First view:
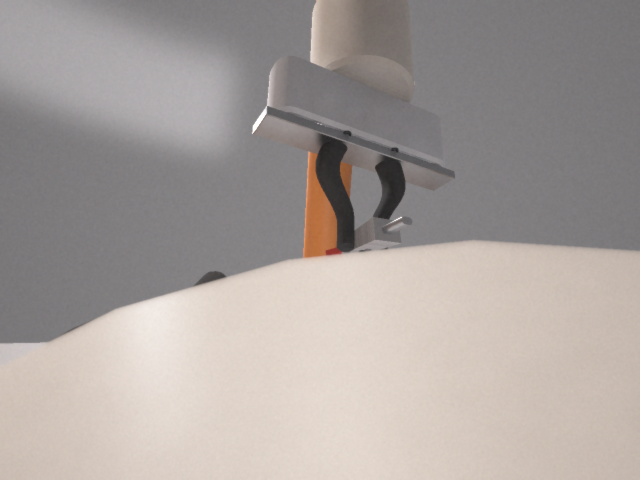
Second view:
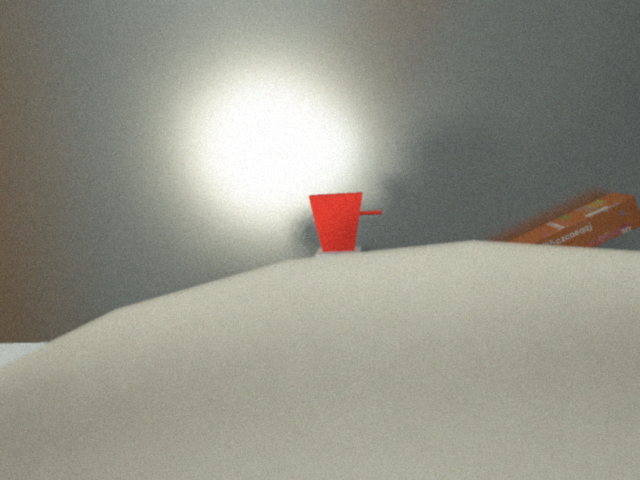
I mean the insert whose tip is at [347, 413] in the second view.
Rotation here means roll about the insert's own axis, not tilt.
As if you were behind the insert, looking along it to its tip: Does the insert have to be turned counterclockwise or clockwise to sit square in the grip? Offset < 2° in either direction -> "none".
Counterclockwise
